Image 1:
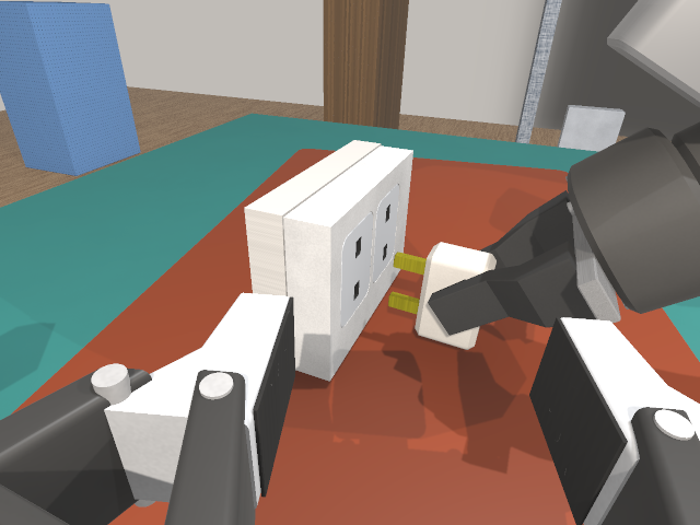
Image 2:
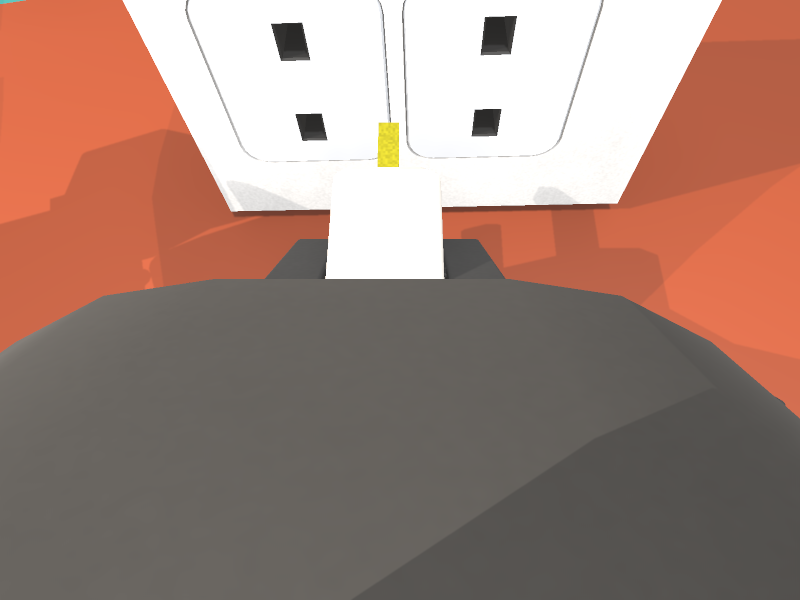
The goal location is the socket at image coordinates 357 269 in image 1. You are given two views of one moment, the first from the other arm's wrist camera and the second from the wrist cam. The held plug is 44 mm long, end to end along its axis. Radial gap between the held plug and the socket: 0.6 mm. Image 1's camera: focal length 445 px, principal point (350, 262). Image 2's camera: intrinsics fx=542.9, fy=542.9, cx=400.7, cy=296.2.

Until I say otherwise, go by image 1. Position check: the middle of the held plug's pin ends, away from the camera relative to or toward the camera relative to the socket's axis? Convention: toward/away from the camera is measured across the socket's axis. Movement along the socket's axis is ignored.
Away
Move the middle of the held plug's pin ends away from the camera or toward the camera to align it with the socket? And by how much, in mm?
Toward, 22 mm
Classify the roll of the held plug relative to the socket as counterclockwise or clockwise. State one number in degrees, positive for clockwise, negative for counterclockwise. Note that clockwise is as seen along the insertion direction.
2
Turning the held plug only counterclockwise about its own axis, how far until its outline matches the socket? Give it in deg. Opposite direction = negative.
2
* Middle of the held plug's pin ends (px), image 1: (392, 279)
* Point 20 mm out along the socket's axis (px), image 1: (401, 279)
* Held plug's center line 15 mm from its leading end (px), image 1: (422, 287)
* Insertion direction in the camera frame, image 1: [-0.92, -0.22, 0.32]
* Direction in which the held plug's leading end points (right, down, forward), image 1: [-0.92, -0.24, 0.31]
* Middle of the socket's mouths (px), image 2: (302, 88)
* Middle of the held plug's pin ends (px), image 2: (390, 167)
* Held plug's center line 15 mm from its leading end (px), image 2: (389, 224)
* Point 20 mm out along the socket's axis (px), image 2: (293, 161)
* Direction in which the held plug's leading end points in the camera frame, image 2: [0.00, -0.90, 0.44]
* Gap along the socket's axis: 11 mm
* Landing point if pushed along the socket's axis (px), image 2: (390, 130)
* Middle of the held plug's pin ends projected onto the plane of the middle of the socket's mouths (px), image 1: (370, 274)
